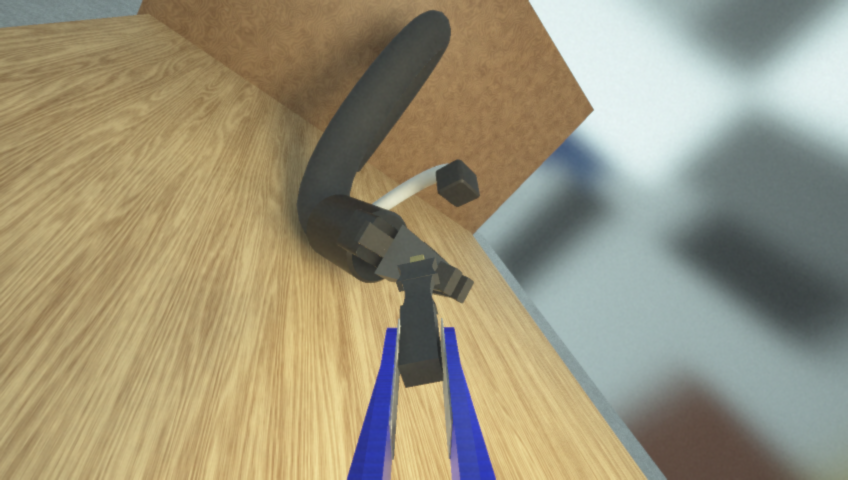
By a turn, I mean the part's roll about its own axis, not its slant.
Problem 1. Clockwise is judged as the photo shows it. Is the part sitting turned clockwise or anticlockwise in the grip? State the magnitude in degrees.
Anticlockwise, 13 degrees

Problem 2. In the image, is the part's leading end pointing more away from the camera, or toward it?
Away
